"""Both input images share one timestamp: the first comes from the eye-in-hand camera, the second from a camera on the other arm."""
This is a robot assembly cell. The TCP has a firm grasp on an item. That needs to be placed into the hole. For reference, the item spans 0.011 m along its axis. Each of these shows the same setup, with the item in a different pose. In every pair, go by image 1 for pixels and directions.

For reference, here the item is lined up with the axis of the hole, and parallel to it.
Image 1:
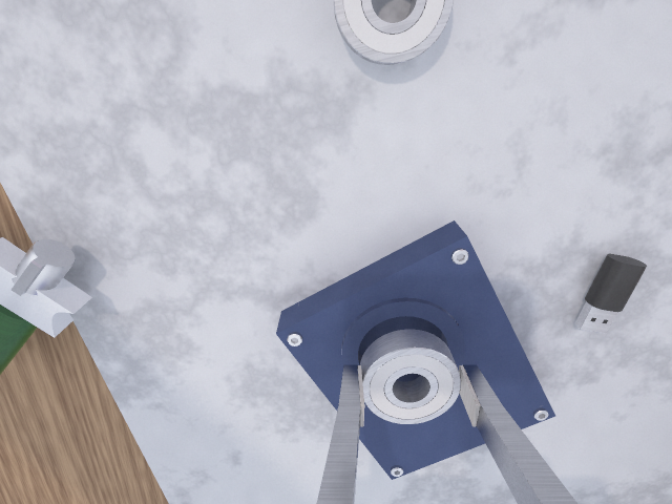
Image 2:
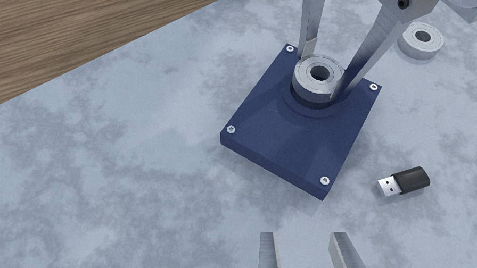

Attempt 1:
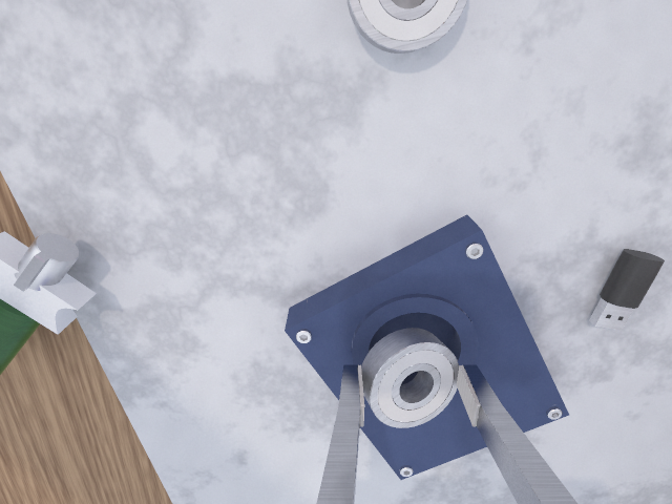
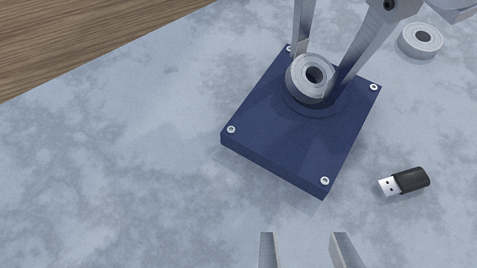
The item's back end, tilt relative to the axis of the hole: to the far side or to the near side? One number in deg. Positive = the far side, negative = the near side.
-1

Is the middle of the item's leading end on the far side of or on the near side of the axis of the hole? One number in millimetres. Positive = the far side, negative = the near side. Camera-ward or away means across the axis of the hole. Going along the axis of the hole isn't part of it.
2.3
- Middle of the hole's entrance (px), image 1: [414, 351]
